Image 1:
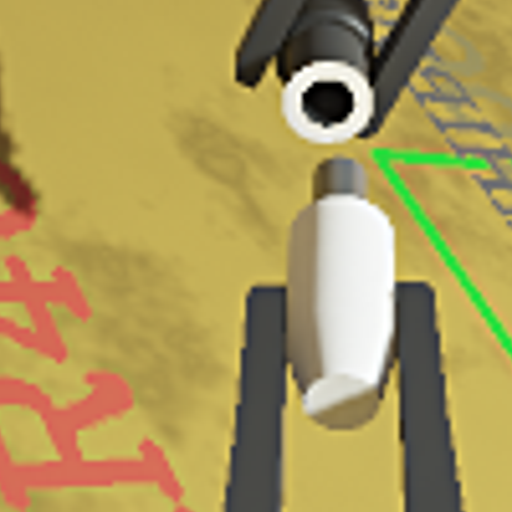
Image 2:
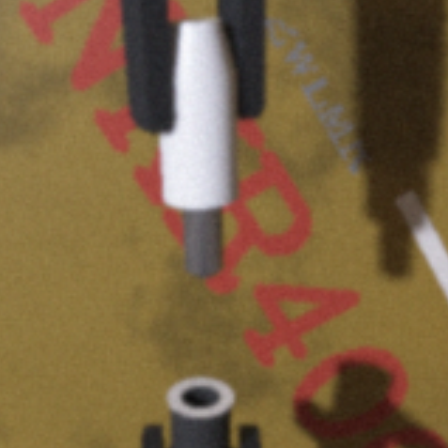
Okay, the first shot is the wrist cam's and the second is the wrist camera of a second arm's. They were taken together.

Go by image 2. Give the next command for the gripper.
Tilt the gripped plug's rear end 2° right and 7° towards the camera, pivoting on its leading end. Move the gripped plug 1 mm left and 3 mm away from the camera. Then guide it straight in.

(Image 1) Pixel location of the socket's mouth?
(327, 102)

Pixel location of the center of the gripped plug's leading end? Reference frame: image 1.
(339, 174)

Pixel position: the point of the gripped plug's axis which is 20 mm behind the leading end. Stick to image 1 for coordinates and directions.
(340, 296)

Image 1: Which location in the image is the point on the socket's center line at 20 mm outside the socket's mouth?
(332, 184)

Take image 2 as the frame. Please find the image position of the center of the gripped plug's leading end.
(204, 273)

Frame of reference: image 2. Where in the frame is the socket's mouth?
(200, 397)

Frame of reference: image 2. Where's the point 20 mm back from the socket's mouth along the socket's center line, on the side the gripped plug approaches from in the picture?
(199, 282)

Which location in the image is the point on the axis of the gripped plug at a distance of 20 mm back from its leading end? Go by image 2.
(199, 131)

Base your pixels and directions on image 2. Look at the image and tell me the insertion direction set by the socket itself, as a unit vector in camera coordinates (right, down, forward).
[0.00, 0.82, 0.58]

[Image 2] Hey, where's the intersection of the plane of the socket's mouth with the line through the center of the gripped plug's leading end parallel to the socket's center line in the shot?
(205, 407)

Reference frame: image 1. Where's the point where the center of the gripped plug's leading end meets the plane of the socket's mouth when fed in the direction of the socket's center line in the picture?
(332, 81)
